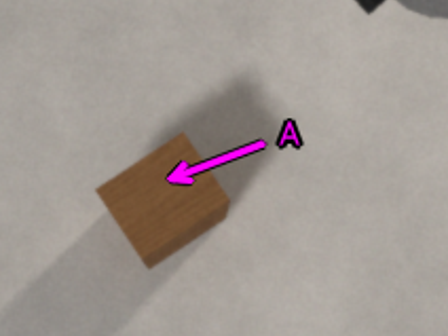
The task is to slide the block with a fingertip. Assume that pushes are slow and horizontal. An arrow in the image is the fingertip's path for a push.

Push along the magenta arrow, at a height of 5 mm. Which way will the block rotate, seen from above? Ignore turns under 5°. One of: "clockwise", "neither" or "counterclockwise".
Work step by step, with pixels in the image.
The push goes from (262, 144) to (171, 178).
In the image, it goes mostly left.
The center of mass is at (165, 205). Projected to the push's height, it's at (166, 212).
The push's line passes above the center of mass.
Pushing left, above the center of mass, turns it counterclockwise.
Answer: counterclockwise
